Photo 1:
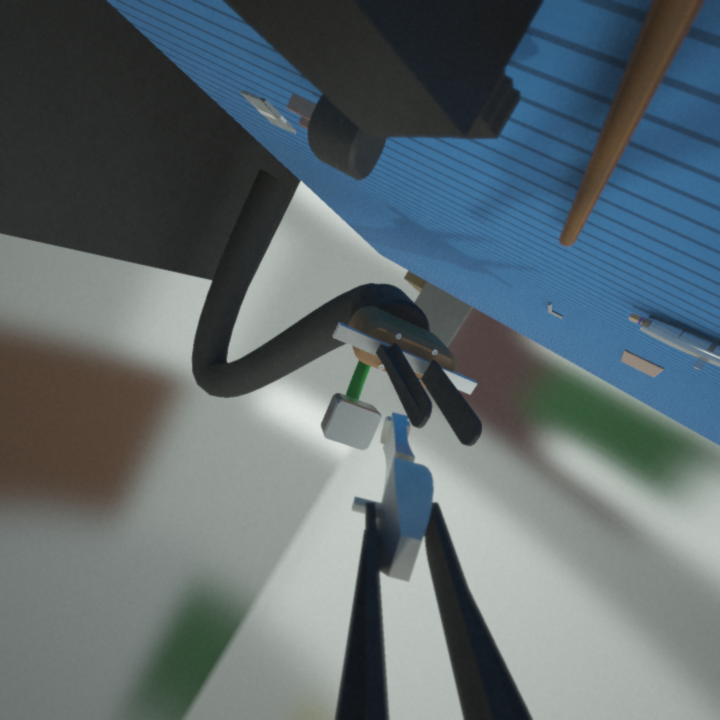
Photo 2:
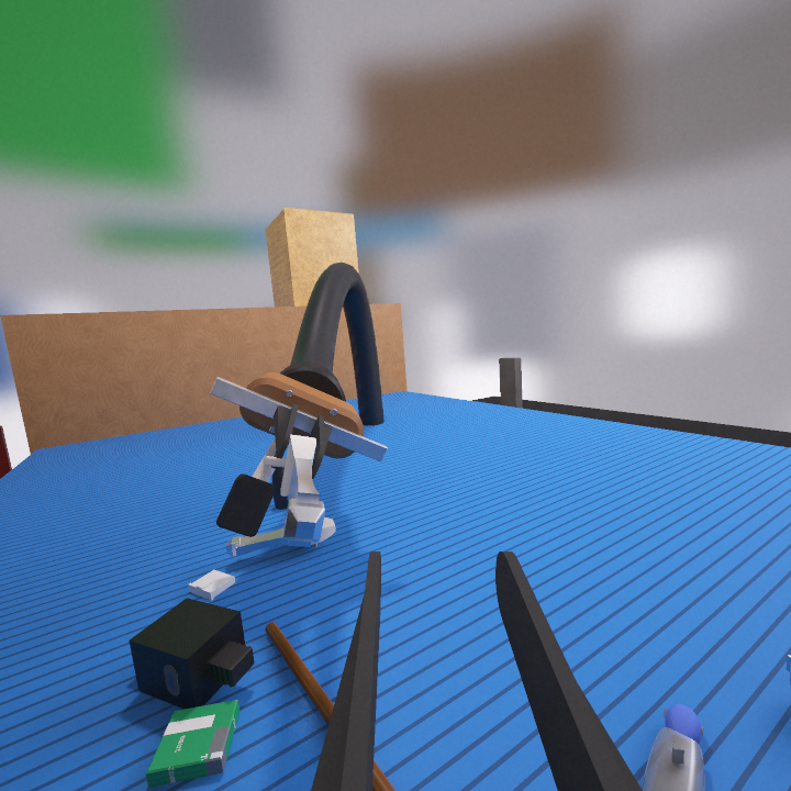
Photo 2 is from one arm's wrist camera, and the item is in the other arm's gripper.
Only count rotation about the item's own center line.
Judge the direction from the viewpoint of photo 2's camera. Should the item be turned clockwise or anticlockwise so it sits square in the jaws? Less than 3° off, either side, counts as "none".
Clockwise

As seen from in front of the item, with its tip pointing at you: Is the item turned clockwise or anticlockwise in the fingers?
Anticlockwise

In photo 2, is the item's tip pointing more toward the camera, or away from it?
Toward

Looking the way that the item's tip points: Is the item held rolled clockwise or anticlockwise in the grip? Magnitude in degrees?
Clockwise, 13.5°
